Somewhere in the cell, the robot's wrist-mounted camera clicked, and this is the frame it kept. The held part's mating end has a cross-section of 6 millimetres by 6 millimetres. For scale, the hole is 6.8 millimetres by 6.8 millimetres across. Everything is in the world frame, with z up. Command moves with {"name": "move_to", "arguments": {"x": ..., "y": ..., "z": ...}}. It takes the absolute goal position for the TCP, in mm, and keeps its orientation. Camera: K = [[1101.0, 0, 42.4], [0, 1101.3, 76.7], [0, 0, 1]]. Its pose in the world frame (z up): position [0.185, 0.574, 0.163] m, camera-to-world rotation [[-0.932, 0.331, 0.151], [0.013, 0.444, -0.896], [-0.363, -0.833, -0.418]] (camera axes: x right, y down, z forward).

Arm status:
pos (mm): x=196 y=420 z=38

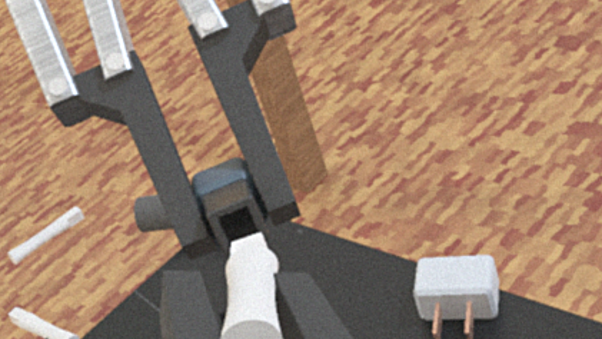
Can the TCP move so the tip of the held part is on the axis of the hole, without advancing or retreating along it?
{"name": "move_to", "arguments": {"x": 197, "y": 421, "z": 35}}
